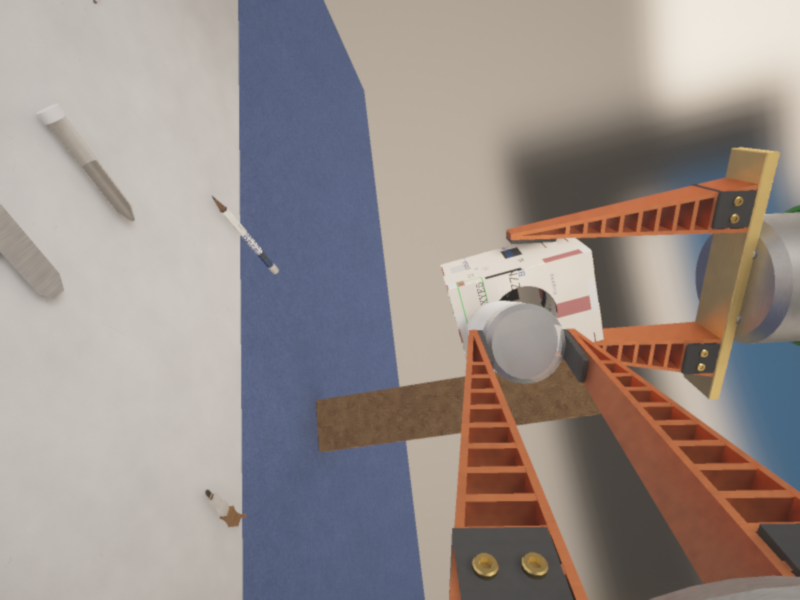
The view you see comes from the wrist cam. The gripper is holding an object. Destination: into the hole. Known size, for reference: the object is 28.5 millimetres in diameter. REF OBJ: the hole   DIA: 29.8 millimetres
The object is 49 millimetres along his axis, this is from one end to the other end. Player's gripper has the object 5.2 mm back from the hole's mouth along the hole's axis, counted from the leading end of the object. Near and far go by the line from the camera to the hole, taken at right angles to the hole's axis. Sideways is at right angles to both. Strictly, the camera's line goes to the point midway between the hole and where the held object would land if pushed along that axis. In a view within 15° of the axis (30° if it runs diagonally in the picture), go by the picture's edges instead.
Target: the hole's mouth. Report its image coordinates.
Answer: (524, 316)
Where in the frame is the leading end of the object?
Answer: (496, 332)
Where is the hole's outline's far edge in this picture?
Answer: (537, 341)
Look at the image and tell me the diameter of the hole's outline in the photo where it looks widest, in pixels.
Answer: 66
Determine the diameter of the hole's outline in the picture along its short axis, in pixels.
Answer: 57
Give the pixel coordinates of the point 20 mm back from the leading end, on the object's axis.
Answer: (507, 336)
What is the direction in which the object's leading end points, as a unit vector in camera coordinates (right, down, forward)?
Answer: [-0.01, -0.01, 1.00]
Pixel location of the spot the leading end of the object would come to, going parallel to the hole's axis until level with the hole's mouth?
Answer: (494, 327)
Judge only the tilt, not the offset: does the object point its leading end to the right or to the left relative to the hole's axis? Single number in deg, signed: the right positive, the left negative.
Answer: -11
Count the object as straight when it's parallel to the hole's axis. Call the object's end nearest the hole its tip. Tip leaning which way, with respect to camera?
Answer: Away from the camera.
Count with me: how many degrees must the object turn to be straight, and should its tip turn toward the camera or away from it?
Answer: 19 degrees, toward the camera.
